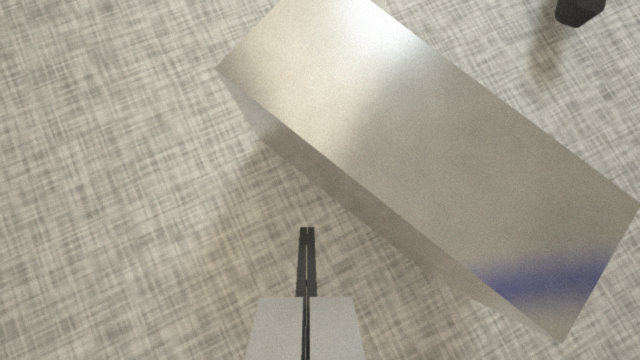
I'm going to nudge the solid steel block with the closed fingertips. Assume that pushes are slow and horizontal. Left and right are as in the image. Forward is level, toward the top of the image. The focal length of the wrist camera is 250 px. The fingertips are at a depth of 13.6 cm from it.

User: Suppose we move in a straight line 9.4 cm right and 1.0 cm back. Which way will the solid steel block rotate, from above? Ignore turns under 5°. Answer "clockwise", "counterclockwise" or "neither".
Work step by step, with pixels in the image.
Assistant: The push goes from [306, 241] to [476, 259].
In the image, it goes mostly right.
The center of mass is at [391, 161].
The push's line passes below the center of mass.
Pushing right, below the center of mass, turns it counterclockwise.
Answer: counterclockwise
